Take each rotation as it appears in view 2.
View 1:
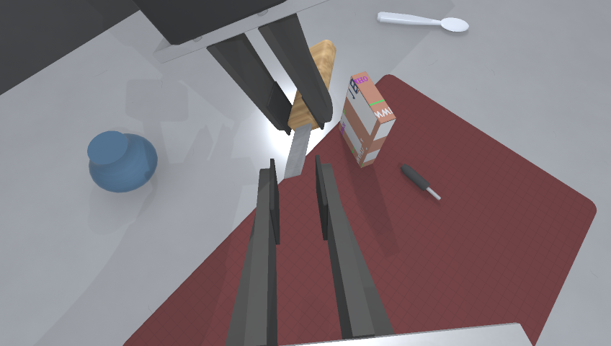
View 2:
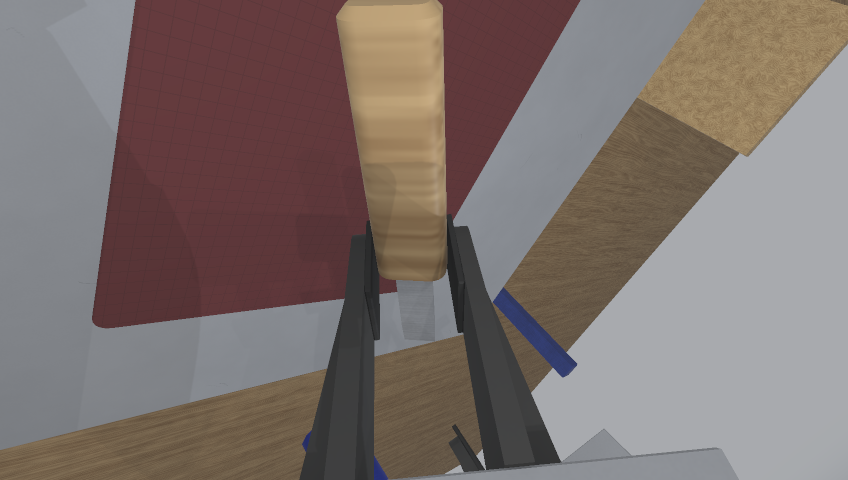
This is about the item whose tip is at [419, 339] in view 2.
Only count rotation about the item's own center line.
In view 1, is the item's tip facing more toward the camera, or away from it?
toward
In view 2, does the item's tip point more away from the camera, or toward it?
away
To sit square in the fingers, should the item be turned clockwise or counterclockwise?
counterclockwise
